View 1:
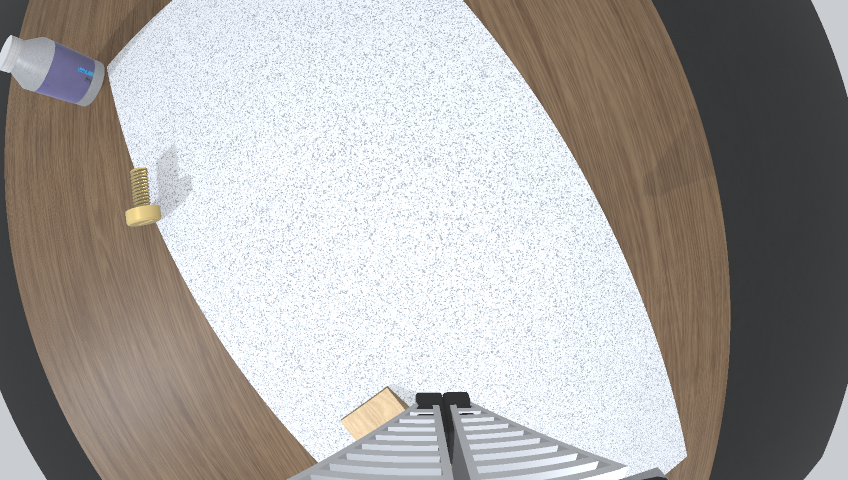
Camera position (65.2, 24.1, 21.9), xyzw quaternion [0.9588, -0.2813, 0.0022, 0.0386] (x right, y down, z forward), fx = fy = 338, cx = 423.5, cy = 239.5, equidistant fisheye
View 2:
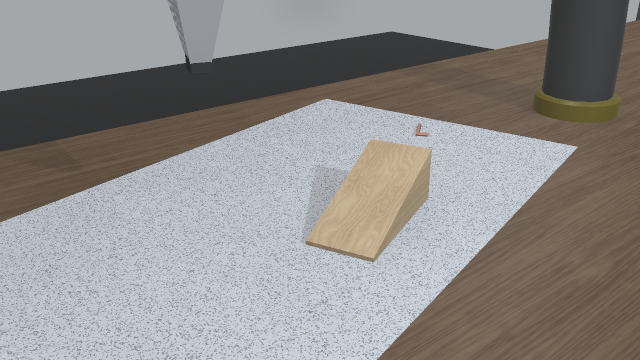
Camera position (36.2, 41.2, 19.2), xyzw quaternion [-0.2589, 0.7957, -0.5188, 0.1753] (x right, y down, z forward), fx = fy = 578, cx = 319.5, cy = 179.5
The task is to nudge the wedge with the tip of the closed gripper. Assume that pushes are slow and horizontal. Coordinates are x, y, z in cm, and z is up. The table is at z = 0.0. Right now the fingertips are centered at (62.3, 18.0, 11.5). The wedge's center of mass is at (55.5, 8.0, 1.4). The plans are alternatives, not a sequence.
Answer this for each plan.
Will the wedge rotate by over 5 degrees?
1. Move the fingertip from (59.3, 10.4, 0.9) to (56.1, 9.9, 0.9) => Yes.
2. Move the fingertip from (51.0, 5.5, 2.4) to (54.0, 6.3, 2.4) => Yes.
